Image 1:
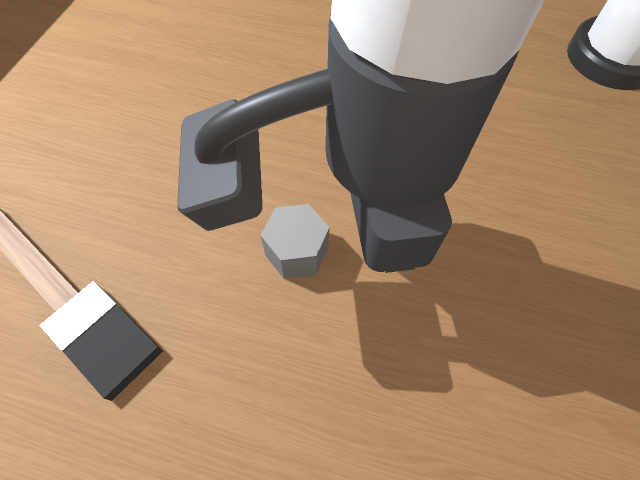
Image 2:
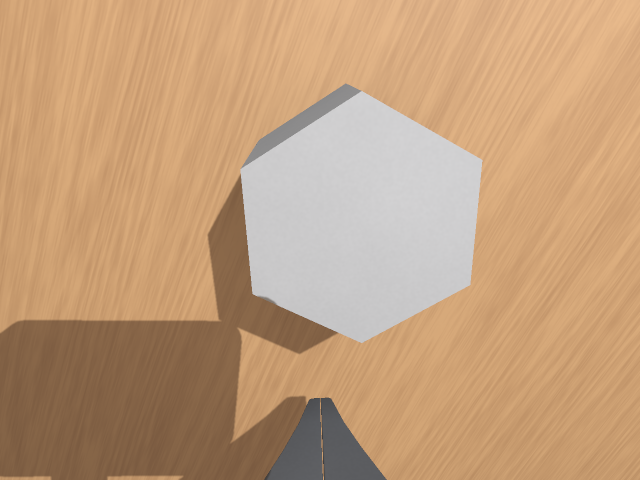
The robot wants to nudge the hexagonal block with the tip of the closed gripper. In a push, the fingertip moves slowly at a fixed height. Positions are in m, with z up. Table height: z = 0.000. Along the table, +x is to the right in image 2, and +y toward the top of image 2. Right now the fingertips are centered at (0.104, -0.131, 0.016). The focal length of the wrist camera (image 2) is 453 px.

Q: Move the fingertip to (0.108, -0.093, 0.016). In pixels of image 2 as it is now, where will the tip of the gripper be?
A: (339, 270)

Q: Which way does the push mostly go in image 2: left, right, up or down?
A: up

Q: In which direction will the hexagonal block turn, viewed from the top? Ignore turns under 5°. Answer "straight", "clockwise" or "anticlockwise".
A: straight

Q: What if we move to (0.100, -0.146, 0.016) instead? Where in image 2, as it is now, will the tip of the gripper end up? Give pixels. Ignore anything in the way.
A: (306, 446)

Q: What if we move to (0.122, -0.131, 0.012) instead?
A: (386, 393)
